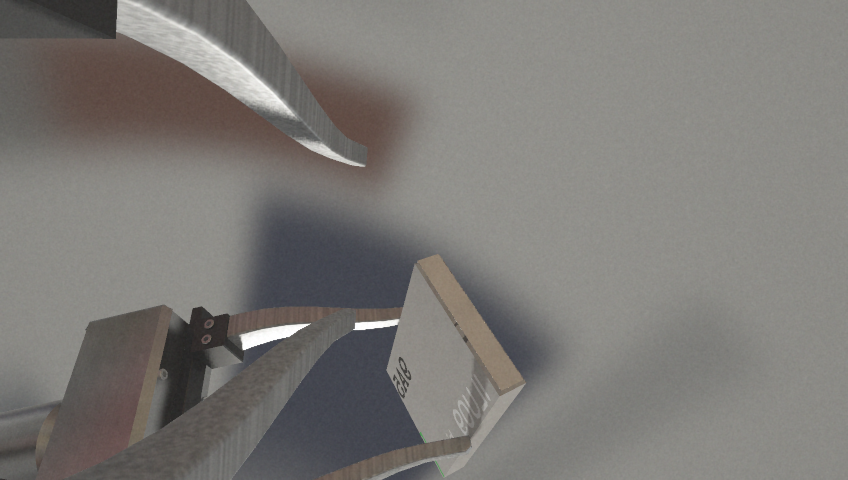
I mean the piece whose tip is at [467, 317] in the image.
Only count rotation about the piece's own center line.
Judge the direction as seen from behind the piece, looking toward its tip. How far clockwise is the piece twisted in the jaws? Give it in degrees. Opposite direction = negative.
23
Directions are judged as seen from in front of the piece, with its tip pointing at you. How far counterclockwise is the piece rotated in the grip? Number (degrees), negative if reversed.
23
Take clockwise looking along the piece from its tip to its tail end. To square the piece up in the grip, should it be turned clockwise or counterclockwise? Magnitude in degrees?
clockwise, 23°
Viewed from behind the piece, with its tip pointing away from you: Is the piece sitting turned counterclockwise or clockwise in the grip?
clockwise
